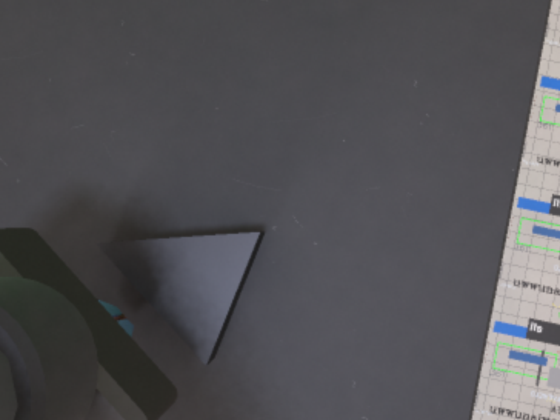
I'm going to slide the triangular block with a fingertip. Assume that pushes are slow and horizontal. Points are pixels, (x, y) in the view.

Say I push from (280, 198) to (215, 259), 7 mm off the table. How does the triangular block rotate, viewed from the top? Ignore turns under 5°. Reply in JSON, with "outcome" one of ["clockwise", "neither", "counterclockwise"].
{"outcome": "clockwise"}
